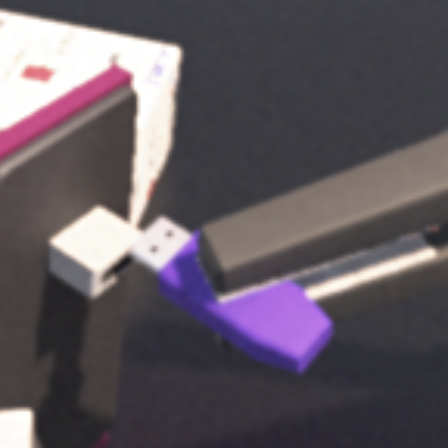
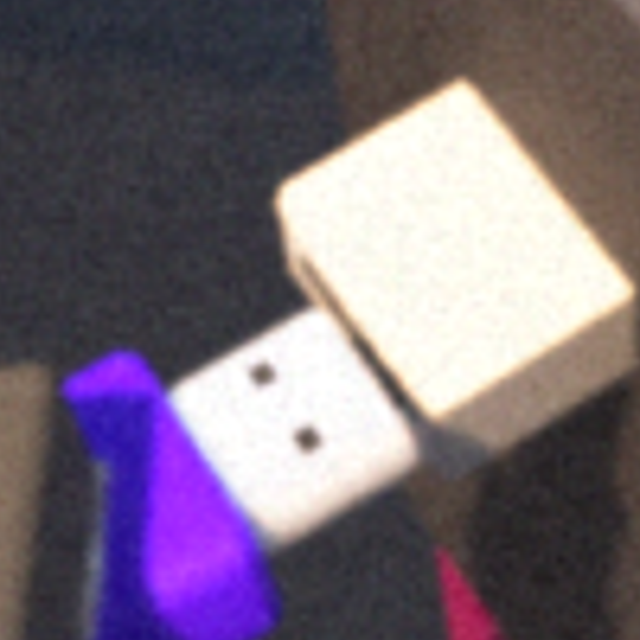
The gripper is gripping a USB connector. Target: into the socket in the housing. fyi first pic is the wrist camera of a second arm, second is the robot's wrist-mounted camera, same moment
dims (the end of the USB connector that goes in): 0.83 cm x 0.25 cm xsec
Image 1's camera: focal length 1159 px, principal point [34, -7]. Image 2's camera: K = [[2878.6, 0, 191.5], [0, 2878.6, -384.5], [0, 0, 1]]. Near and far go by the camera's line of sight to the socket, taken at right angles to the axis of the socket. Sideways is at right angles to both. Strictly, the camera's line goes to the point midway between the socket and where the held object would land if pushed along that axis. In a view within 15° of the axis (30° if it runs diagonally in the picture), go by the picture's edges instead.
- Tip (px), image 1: [145, 235]
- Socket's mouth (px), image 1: [118, 266]
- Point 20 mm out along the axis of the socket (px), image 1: [225, 333]
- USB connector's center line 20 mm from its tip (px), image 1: [251, 305]
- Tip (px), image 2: [369, 383]
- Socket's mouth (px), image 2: [357, 337]
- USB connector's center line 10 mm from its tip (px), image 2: [135, 520]
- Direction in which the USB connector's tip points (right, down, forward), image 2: [0.87, -0.44, 0.23]
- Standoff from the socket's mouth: 2 mm
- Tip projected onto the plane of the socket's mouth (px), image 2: [406, 360]
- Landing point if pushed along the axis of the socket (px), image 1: [137, 230]
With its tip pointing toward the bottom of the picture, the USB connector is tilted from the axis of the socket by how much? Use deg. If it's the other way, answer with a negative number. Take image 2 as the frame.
+1
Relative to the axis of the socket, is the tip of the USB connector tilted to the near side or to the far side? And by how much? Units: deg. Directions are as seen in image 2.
2 degrees to the near side
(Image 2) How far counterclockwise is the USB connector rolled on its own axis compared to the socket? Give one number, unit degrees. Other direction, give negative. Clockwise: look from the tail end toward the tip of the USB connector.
+14
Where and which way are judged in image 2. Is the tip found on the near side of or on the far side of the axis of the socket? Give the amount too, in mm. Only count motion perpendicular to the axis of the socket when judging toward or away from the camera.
6 mm to the near side
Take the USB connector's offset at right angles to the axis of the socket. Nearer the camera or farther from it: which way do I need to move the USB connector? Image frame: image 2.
Farther from it.
